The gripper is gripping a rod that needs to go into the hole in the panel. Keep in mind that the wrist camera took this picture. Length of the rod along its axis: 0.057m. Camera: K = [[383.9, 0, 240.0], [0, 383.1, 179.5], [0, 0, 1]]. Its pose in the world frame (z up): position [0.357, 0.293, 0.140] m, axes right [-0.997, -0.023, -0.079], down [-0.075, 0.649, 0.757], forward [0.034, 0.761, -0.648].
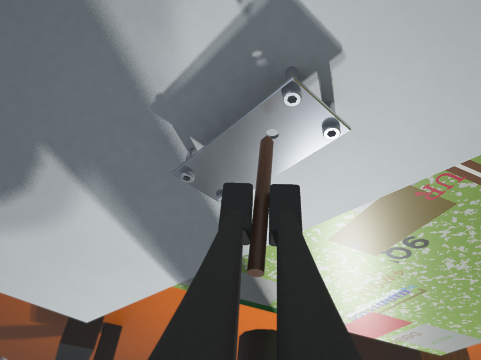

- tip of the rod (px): (267, 136)
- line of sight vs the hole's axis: 42°
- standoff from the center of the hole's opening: 7 mm
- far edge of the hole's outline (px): (272, 139)
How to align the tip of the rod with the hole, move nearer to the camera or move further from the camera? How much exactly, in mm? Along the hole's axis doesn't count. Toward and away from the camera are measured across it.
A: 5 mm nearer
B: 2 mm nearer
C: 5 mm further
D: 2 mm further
C
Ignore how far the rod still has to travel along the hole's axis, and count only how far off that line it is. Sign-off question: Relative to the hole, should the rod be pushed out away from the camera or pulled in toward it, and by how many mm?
Out away from the camera, 5 mm
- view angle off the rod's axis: 44°
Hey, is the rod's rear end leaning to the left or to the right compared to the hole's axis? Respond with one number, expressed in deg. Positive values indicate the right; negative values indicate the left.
-1
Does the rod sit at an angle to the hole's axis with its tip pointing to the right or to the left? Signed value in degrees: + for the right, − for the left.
1
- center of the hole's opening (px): (272, 134)
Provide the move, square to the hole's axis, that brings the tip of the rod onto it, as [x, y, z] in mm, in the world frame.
[-2.1, 4.8, 0.0]
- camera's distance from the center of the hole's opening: 15.6 cm
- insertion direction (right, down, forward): [0.08, -0.76, 0.65]
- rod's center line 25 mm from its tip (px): (263, 187)
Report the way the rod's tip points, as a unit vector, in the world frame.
[-0.03, -0.01, -1.00]
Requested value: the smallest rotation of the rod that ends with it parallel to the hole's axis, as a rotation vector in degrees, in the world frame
[1, -1, 0]
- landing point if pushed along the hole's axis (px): (268, 124)
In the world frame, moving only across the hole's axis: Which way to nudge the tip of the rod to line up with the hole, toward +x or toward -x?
-x
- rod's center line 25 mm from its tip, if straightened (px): (264, 187)
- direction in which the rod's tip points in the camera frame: [0.10, -0.76, 0.64]
